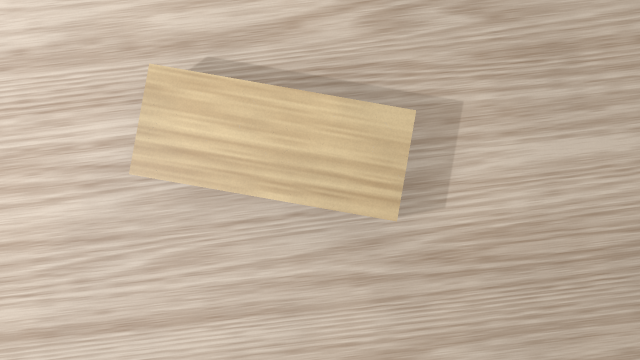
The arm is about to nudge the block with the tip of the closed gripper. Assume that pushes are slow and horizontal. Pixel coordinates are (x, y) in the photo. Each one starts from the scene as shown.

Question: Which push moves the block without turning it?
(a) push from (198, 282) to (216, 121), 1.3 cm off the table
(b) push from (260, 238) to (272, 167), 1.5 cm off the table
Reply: (b)

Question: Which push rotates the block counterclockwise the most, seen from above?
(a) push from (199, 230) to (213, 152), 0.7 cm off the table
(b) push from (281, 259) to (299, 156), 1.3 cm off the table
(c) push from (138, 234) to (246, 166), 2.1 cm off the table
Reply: (b)

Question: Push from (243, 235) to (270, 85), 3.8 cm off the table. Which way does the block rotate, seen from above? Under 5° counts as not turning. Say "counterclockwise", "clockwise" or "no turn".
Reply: clockwise
